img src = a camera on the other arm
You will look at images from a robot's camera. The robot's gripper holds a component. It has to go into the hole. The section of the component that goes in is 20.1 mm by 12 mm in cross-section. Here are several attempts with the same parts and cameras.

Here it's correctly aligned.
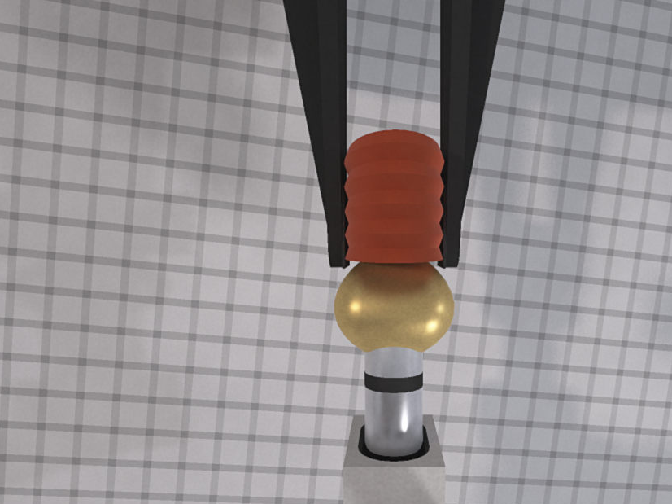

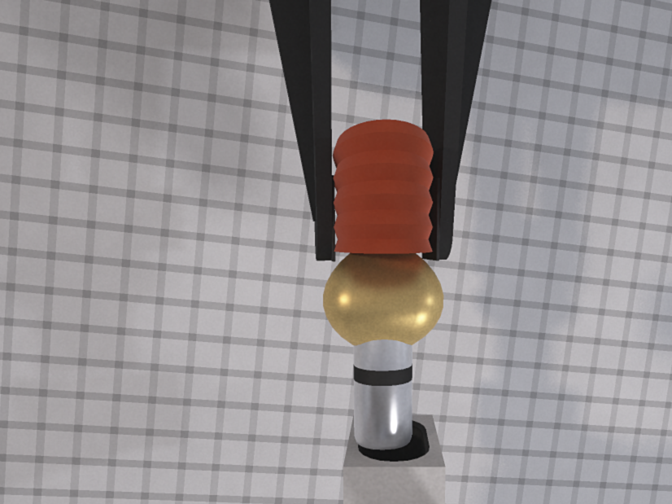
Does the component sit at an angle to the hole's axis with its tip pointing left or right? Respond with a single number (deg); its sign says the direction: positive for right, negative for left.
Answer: 0
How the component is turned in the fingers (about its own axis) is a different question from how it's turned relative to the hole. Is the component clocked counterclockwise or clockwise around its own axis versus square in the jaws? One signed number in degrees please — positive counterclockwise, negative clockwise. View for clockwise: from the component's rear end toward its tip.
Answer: -8
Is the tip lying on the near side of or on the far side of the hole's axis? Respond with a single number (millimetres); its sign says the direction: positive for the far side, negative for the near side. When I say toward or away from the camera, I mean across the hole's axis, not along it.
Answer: -0.3
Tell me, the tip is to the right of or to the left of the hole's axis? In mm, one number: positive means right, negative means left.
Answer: -2.4
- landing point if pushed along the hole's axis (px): (382, 438)

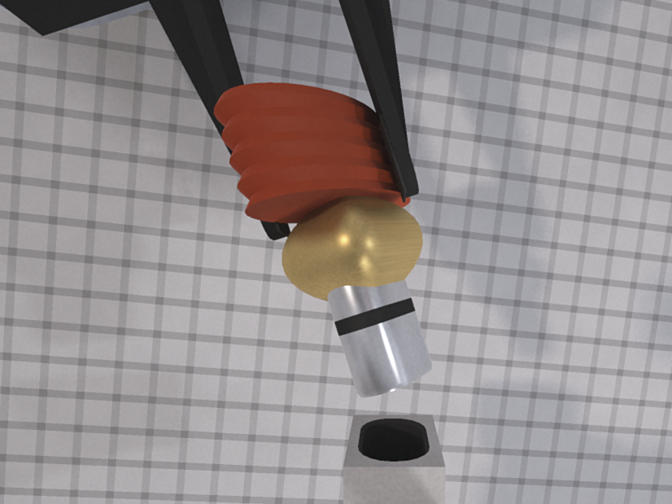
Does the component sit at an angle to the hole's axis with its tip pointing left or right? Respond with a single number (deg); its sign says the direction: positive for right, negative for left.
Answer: 18
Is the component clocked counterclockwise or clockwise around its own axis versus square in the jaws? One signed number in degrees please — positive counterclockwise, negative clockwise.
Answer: -32
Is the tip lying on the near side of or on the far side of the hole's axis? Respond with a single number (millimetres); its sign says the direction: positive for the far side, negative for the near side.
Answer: -2.1
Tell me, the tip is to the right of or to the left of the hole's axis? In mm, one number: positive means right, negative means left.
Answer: 0.8
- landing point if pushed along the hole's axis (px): (397, 441)

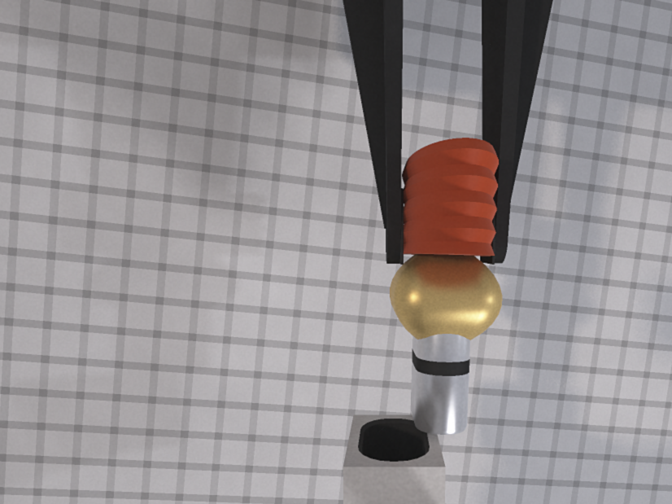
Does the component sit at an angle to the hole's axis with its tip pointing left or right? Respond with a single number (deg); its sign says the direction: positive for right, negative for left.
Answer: -1
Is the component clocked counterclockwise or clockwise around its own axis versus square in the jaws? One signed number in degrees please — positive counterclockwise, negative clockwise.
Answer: 0
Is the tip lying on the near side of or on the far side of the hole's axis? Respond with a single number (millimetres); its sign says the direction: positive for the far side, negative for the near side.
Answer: 9.7
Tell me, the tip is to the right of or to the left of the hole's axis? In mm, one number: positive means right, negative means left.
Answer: 9.9
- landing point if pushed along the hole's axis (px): (437, 422)

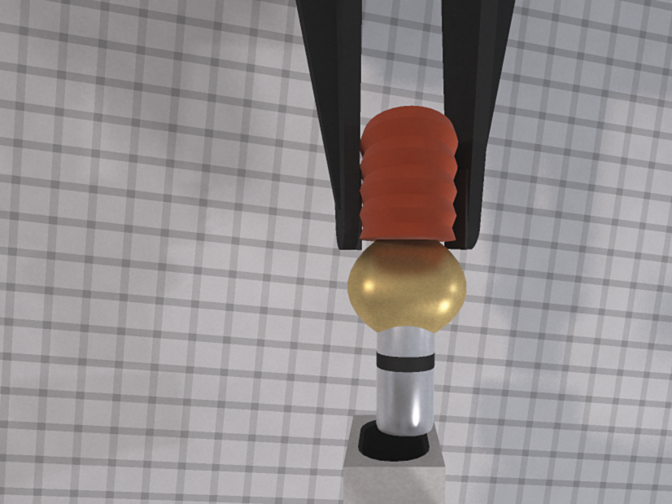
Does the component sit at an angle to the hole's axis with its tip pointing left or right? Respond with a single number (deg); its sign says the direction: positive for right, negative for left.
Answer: -1
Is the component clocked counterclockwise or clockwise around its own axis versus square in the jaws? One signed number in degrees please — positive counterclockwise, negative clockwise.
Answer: -16
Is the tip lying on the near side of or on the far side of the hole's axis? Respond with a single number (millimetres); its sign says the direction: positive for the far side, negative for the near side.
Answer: 0.7
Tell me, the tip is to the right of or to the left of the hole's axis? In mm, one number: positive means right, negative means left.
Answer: 2.3
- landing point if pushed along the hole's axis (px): (404, 436)

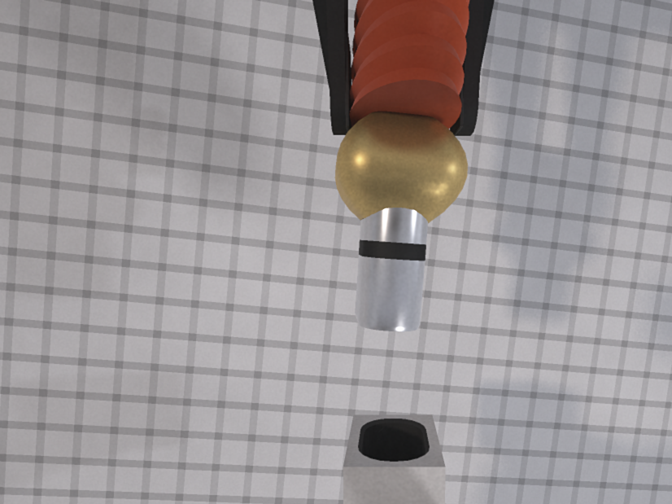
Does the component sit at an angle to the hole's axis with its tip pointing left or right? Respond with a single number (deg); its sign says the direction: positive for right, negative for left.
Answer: -4
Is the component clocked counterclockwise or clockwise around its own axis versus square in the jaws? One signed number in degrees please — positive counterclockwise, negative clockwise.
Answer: 5
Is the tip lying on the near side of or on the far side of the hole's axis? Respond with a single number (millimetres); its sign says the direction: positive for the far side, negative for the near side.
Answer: -5.4
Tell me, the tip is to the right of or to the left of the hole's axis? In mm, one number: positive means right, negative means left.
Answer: -1.6
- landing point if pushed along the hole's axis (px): (385, 448)

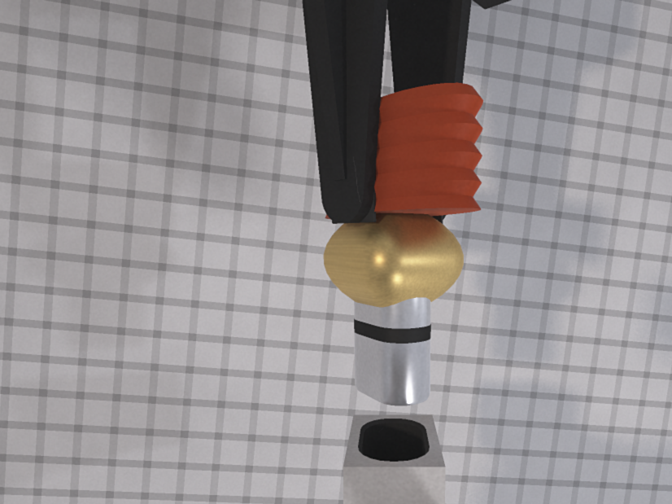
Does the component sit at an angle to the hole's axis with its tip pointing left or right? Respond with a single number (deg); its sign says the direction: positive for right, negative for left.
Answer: 0
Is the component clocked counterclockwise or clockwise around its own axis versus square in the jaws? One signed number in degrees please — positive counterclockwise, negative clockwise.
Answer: -17
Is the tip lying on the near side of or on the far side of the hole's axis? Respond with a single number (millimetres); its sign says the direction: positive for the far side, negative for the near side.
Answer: 3.2
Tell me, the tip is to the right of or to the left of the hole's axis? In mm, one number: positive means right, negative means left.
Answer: -0.6
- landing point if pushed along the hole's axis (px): (391, 431)

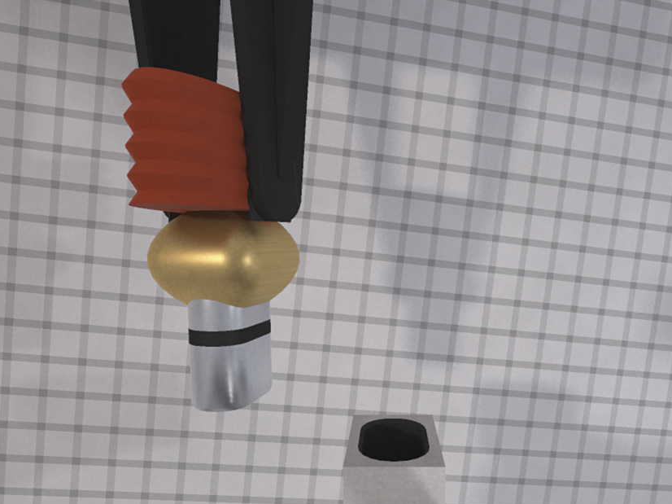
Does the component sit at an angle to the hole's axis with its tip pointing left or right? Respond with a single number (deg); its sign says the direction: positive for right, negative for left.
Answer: 0
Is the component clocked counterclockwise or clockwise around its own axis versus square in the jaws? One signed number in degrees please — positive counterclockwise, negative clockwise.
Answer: 16
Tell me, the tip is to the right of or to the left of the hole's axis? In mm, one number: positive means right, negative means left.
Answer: -33.9
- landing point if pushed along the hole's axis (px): (236, 438)
